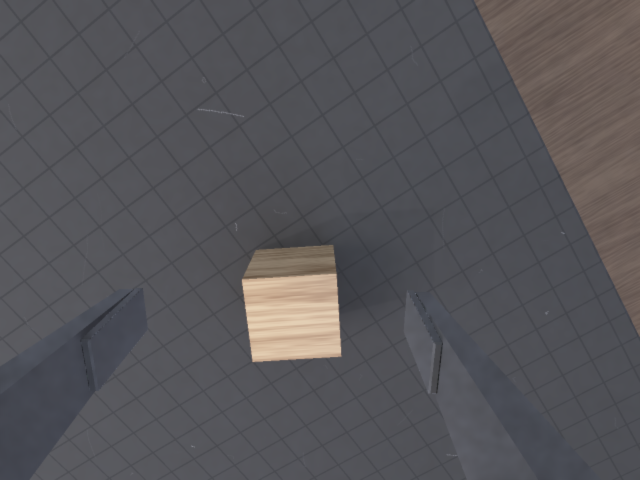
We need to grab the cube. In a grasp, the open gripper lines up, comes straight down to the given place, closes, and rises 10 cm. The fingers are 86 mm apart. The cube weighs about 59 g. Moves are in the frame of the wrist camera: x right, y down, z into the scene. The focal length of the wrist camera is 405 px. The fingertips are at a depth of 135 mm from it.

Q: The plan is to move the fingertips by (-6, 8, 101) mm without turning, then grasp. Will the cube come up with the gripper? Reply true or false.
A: true

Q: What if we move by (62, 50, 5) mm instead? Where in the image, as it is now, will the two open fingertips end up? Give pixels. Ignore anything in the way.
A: (331, 449) and (579, 451)

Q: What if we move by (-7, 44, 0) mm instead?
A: (124, 441) and (383, 443)

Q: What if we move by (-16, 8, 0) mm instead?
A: (97, 332) and (356, 334)
